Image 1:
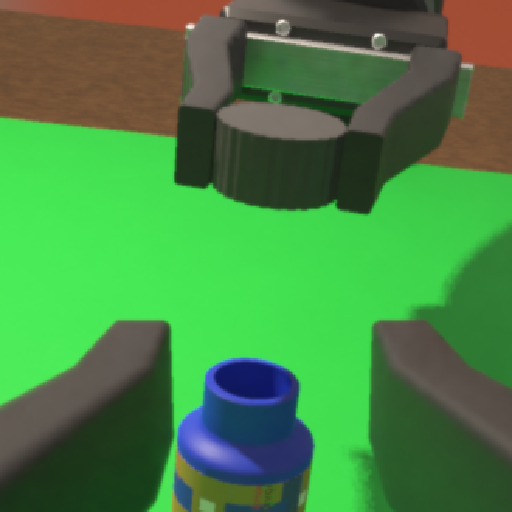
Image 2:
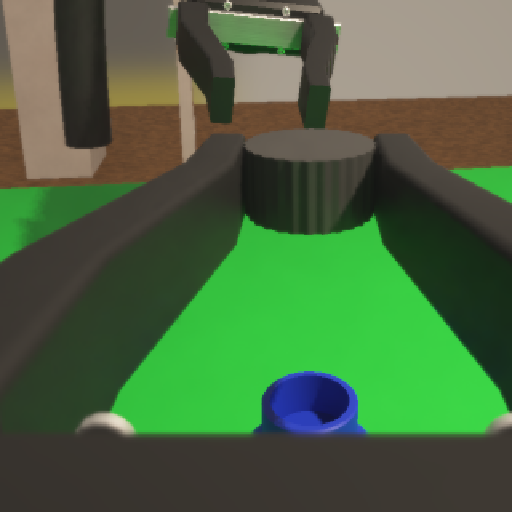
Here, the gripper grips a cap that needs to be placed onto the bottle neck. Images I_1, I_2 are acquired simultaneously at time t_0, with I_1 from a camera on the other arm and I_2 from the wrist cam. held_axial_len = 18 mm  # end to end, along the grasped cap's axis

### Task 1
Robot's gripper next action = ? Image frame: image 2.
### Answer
It's lined up and straight, so guide it straight on.
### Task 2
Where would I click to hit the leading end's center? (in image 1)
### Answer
[274, 188]
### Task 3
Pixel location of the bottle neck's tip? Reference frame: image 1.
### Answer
[252, 379]
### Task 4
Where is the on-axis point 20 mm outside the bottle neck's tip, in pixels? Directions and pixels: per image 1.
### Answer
[259, 318]
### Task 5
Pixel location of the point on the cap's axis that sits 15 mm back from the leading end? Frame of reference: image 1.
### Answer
[280, 132]
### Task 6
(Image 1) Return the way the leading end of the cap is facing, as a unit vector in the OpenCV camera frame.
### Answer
[-0.11, 0.87, 0.48]
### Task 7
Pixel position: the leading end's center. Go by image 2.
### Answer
[310, 210]
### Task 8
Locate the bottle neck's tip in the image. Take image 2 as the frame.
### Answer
[309, 398]
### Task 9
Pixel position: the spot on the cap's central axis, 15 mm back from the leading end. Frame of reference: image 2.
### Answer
[309, 155]
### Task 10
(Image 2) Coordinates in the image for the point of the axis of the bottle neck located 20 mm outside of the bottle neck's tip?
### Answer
[309, 338]
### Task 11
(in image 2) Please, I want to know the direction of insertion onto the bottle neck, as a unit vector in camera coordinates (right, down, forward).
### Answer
[0.00, 0.96, 0.29]
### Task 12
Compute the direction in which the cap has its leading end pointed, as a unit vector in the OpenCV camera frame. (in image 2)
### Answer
[0.00, 0.96, 0.30]
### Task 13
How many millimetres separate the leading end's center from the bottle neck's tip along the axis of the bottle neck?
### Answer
58 mm
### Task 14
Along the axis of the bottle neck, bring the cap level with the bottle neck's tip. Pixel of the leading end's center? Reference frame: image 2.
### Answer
[309, 398]
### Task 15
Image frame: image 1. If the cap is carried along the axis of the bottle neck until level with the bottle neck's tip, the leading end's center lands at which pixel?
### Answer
[252, 379]
